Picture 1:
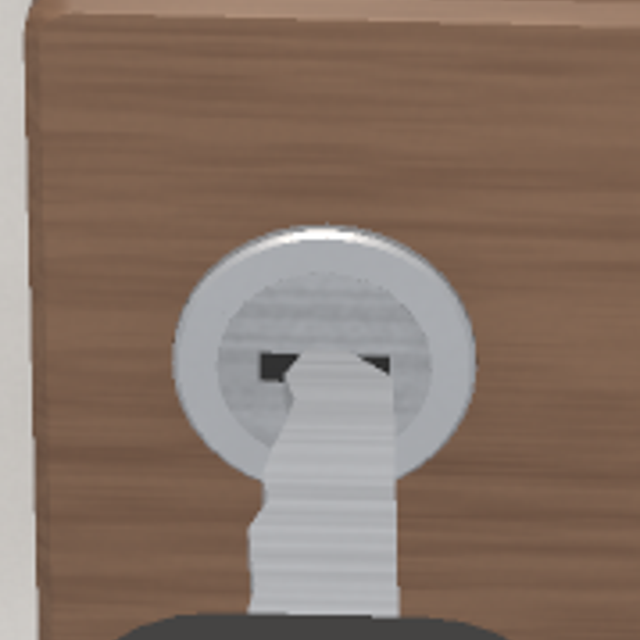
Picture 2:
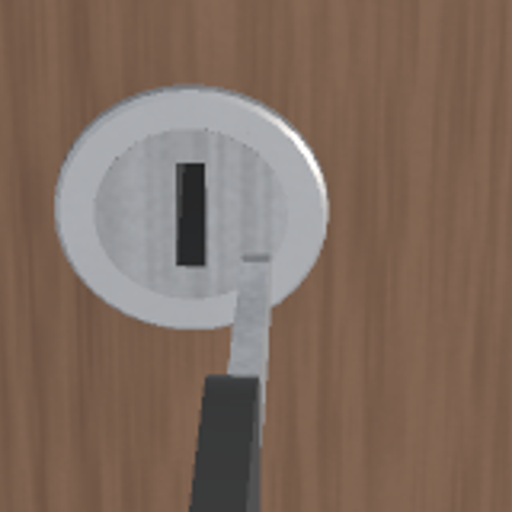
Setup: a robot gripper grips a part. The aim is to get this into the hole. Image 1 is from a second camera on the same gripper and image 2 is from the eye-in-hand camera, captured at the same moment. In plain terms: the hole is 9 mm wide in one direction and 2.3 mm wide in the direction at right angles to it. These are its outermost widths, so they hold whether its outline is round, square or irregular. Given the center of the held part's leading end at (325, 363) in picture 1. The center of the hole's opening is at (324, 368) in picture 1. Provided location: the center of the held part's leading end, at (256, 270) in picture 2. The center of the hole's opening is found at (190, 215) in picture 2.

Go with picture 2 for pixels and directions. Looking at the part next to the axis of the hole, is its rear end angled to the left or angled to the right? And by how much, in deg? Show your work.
Leading end at (256, 270)
20 mm back along its center line: (242, 436)
If it were straight, that would be at (255, 434)
The difference has a component of 12.7 px to the left
At about 15.39 px/mm, that's 12.7 / 15.39 = 0.8 mm
Its rear end leans asin(0.8 / 20) = 2° that way, so its leading end points to the right
=> 2 degrees left
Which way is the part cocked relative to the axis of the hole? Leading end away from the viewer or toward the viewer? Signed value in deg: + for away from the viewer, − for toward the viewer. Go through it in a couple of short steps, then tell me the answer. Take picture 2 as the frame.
If it were straight, the part would be seen about 32° from end-on
It's seen about 32° from end-on
Its rear end leans 32 - 32 = 0°
=> 0
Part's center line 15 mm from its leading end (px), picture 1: (322, 504)
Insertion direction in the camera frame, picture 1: [0.02, -0.35, 0.94]
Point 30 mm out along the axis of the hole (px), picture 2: (176, 455)
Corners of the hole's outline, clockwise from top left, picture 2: (175, 162), (205, 163), (206, 266), (176, 266)
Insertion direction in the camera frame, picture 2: [0.02, -0.35, 0.94]
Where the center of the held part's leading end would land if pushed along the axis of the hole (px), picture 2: (257, 216)
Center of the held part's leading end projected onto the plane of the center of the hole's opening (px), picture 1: (327, 303)
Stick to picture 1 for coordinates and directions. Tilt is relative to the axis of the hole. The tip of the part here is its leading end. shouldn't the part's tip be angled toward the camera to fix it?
no
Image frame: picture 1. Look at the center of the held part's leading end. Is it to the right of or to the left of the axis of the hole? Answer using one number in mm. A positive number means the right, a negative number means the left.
0.0
